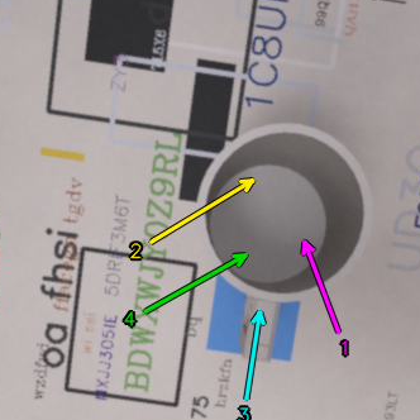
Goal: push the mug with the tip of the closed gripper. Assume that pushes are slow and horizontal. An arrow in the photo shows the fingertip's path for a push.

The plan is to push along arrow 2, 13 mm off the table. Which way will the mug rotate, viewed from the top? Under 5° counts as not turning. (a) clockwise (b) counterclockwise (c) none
a

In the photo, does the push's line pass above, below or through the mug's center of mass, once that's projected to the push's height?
Above it

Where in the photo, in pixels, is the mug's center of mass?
(271, 234)

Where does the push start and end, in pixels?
From (151, 241) to (252, 180)
